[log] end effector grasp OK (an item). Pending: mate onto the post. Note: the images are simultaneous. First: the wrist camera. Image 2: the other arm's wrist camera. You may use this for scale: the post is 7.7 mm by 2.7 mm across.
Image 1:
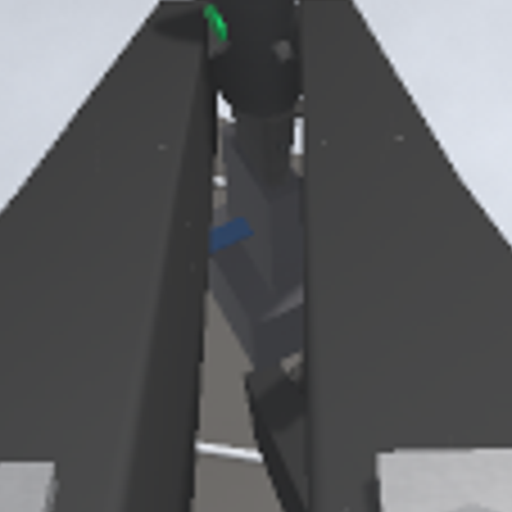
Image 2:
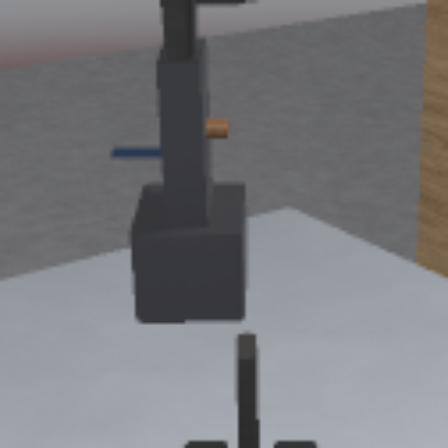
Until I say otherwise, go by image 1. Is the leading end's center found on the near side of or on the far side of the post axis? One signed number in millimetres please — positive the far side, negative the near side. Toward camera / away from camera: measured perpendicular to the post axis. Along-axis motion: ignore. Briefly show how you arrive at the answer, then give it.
Image 1: leading end at (270, 299), post at (316, 312)
Image 2: leading end at (194, 292), post at (246, 345)
Let g be the gap along the axis, d the offset away from image 1's camera, and s the offset to the right in image 1
s ≈ -6.3 mm
In image 1 it looks 1.9 mm out along the axis: 0.53 g + 0.85 d + 0.02 s = 1.9
In image 2 it looks 7.3 mm out along the axis: 0.89 g + 0.4 d - 0.22 s = 7.3
Solving: g = 7.7 mm, d = -2.4 mm
Final answer: -2.4

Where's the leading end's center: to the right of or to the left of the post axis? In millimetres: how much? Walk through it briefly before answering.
Leading end at (270, 299), post at (316, 312)
Gap along the axis ≈ 7.7 mm
Pushed straight on, it lands at (272, 329)
Its miss has a component of 44.4 px left
Scale that way ≈ 7.07 px/mm
Offset = 44.4 / 7.07 = 6.3 mm
Final answer: Left, 6.3 mm

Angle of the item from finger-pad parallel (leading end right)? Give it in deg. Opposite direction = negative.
0

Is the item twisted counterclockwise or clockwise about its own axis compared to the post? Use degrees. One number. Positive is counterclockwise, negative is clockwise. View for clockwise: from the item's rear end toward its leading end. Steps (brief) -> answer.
Across its leading end, its midline runs from (225, 320) to (314, 278)
Matched to the post, that would run from (225, 320) to (314, 278)
So it's rolled about 0°
Final answer: 0

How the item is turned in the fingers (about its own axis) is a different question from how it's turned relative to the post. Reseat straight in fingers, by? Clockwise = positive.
+27°

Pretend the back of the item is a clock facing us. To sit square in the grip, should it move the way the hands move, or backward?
It should move the way the hands move, 27°.

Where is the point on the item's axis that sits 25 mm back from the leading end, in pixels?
(264, 190)

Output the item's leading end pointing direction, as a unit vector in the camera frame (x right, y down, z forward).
[0.01, 0.70, 0.71]

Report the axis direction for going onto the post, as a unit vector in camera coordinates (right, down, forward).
[0.01, 0.70, 0.71]

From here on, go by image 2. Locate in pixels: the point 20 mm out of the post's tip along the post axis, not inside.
(242, 206)

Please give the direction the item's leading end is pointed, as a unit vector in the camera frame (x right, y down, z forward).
[0.01, 0.88, 0.47]

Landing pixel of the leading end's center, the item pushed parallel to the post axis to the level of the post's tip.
(197, 344)
